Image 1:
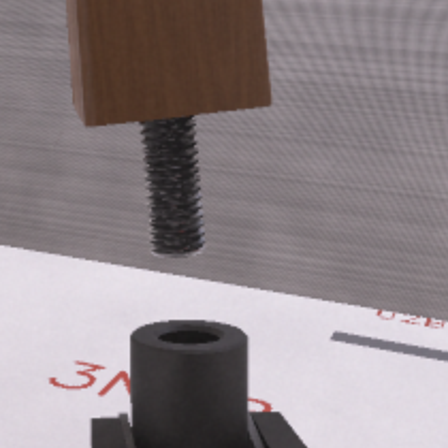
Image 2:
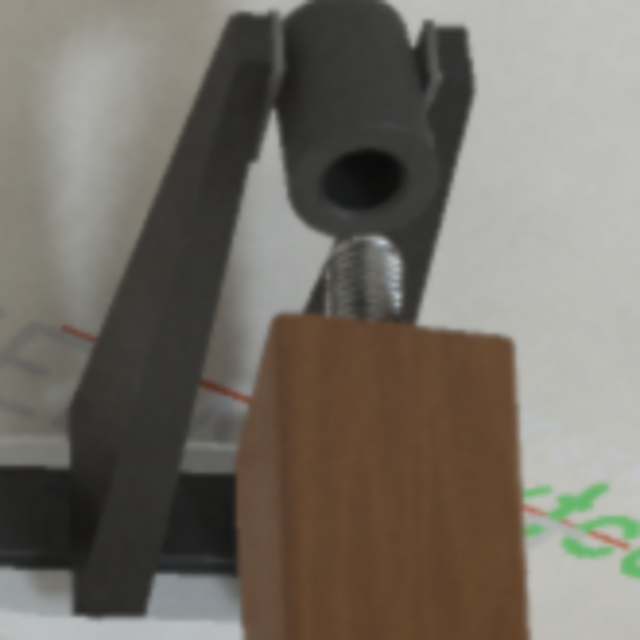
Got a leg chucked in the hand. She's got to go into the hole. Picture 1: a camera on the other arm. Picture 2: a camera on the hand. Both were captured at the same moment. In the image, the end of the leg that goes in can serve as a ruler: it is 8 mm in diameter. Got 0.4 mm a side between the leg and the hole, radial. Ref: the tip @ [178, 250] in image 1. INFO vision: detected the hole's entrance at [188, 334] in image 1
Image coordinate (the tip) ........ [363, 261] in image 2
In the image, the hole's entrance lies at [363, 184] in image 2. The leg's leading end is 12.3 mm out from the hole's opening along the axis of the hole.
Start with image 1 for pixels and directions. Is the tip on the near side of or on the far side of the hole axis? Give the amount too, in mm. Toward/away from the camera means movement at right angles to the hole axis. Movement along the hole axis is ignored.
0.4 mm to the near side

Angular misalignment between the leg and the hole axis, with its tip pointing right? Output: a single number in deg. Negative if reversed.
4.2

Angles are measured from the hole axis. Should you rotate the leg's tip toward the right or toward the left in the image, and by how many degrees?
Toward the left, 4.2°

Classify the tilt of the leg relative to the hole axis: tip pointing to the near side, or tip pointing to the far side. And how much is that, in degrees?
3.5° to the far side

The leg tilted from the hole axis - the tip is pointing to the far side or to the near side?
far side
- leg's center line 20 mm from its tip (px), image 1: [166, 110]
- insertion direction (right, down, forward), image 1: [0.03, 0.98, 0.18]
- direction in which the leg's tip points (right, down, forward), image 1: [0.11, 0.97, 0.23]
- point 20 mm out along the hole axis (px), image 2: [386, 310]
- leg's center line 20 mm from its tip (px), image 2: [369, 400]
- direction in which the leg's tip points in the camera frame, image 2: [0.05, -0.81, 0.59]
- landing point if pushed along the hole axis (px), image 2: [349, 185]
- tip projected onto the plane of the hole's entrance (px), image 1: [178, 334]

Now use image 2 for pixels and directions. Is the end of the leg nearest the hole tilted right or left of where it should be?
right

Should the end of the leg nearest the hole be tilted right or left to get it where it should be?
left
